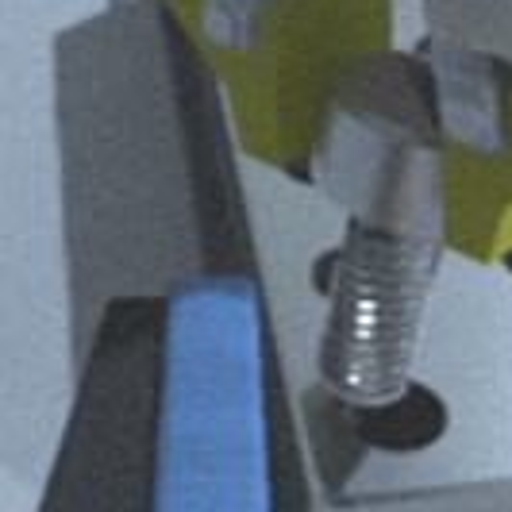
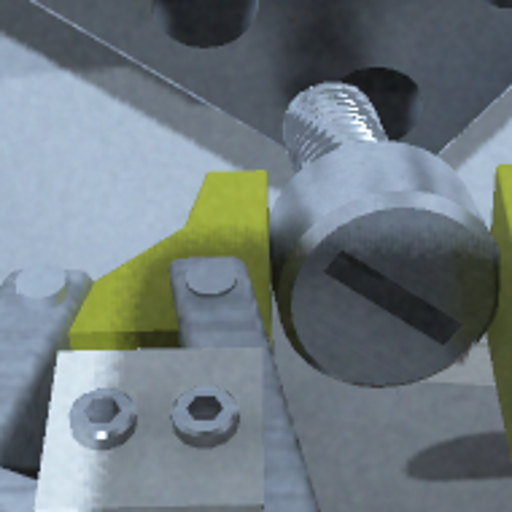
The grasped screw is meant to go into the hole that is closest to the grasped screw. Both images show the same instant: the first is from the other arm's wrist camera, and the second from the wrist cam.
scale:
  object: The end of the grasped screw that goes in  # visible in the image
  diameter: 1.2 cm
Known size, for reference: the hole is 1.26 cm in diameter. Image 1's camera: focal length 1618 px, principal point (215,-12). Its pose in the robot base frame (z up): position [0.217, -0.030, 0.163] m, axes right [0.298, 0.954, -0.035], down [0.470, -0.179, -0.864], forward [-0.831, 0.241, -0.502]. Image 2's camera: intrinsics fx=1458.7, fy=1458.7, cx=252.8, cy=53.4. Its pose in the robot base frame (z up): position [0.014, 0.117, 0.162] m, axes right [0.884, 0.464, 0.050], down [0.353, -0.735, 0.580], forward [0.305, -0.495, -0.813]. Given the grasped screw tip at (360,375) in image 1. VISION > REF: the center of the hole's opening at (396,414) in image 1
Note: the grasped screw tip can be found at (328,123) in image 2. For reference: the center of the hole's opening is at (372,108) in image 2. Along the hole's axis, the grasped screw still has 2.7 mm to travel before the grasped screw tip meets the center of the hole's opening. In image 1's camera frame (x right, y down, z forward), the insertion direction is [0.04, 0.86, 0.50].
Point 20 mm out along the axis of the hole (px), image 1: (400,287)
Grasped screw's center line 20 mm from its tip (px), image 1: (393,238)
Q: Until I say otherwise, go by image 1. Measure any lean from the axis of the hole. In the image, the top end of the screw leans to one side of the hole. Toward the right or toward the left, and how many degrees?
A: Toward the right, 10.7°
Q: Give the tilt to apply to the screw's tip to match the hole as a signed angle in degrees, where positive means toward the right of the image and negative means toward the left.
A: +10.7°
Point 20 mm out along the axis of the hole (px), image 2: (393,215)
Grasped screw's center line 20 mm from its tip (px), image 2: (358,202)
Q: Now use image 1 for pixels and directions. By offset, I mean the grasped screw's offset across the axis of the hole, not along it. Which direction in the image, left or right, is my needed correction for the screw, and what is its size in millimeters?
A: Right, 4.6 mm
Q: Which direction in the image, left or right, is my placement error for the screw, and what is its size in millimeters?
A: Left, 4.6 mm
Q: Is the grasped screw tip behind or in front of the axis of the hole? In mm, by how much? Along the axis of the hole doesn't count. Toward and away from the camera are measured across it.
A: 3.5 mm behind
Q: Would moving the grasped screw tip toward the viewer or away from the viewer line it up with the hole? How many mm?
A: 3.5 mm toward
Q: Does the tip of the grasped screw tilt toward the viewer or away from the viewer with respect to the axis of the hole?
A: Toward
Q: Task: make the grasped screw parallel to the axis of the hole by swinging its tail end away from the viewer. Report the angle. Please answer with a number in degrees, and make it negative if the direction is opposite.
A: -7.2
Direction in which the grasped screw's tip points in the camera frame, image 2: [-0.11, -0.39, 0.91]
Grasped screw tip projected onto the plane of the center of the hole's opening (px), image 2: (326,110)
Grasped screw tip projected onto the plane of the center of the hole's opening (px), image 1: (359,391)
